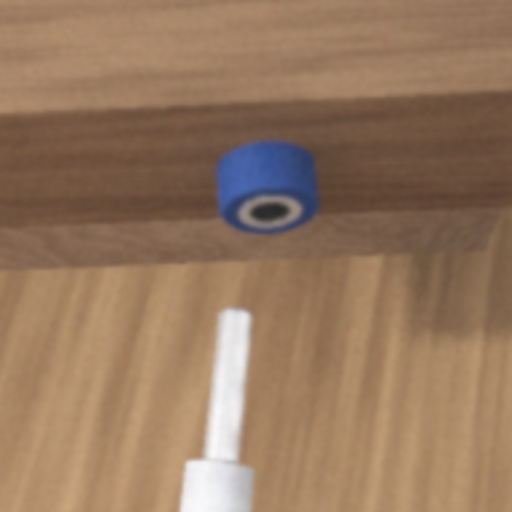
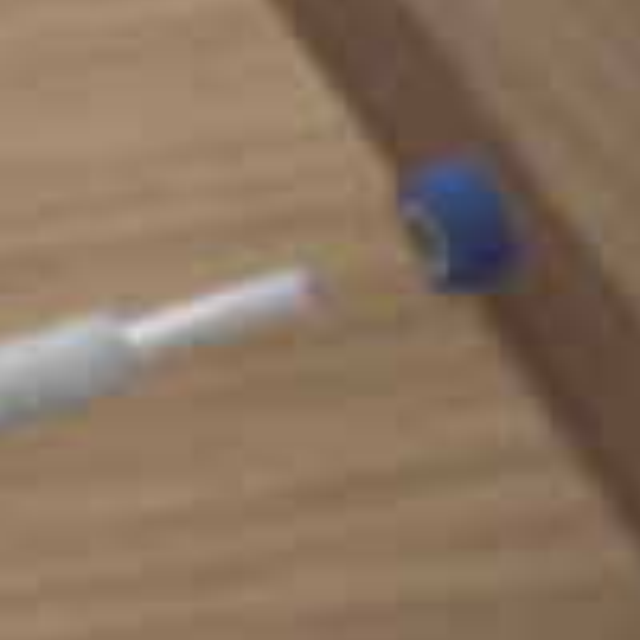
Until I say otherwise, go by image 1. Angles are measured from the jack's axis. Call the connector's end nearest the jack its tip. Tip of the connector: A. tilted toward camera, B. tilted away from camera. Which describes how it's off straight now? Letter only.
A
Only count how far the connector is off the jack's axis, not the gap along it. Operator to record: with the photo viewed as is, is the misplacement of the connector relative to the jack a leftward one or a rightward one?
Leftward
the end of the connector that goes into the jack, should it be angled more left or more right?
left
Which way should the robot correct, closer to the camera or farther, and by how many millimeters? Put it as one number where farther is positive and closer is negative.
-6.1 mm
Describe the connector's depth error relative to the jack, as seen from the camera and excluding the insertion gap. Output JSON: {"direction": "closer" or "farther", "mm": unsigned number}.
{"direction": "farther", "mm": 6.1}
